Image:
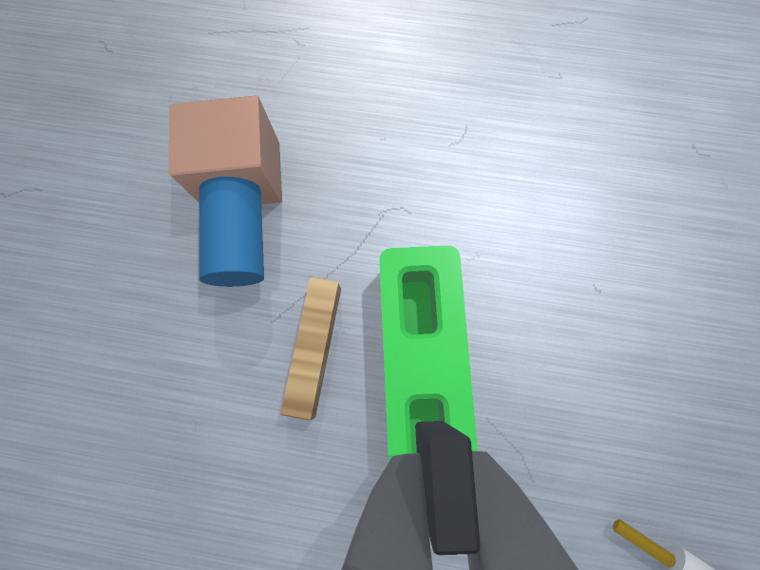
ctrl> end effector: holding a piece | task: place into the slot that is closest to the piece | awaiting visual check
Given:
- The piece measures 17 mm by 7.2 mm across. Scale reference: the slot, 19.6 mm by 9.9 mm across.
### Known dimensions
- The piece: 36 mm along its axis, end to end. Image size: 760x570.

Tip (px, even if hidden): x=432, y=459
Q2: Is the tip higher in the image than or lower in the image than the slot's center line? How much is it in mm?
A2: Lower, 3 mm
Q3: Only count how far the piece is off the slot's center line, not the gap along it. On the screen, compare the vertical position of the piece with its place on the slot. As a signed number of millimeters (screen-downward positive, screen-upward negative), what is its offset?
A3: +3 mm
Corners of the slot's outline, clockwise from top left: x=409, y=399, x=443, y=398, x=449, y=471, x=413, y=472
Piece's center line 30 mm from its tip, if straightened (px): x=449, y=487
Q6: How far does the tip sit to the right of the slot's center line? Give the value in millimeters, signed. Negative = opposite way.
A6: -1
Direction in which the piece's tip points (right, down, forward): [0.03, 0.24, 0.97]
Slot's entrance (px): x=428, y=434
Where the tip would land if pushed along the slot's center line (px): x=425, y=446
